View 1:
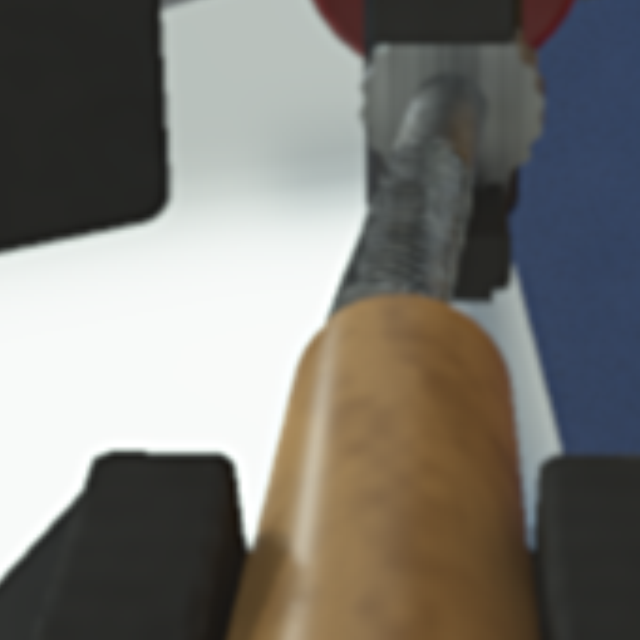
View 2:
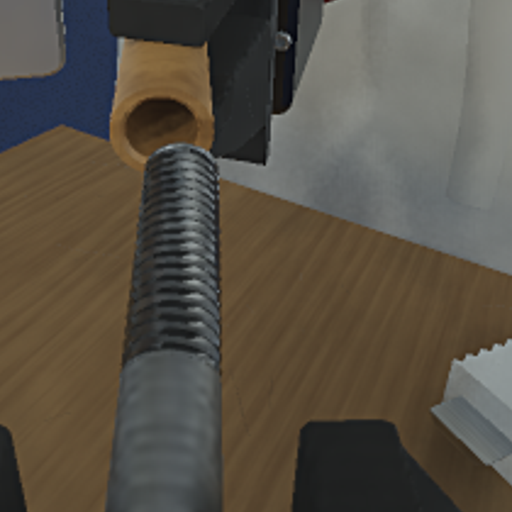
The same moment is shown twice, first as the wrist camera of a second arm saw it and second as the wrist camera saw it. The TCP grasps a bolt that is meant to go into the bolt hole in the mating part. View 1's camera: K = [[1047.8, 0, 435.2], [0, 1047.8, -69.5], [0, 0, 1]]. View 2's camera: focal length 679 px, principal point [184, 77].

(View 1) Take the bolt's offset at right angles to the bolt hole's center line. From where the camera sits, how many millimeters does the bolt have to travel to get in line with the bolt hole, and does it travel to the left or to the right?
1.9 mm, to the right
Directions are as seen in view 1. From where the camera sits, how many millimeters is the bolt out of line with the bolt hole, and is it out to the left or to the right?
1.9 mm, to the left
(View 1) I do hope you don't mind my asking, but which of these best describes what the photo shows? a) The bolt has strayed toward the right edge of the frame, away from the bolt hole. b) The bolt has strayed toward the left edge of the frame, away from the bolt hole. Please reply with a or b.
b
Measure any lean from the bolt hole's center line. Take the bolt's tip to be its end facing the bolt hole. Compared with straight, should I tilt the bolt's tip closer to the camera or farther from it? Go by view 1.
Closer to the camera.
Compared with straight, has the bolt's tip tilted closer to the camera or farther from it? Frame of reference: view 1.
Farther from the camera.
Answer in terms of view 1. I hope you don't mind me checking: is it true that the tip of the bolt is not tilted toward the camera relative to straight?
Yes
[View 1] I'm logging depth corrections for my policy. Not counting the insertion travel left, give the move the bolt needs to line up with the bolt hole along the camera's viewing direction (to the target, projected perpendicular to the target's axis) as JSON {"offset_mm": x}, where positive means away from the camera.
{"offset_mm": -3.2}
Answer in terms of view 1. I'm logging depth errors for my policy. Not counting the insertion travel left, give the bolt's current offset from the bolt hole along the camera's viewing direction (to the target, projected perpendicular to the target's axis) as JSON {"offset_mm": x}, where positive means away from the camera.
{"offset_mm": 3.2}
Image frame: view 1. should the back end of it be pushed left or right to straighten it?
left
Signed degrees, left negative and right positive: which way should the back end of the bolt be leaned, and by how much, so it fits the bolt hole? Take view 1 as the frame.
-7°
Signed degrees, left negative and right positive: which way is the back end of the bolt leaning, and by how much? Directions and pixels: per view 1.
+7°
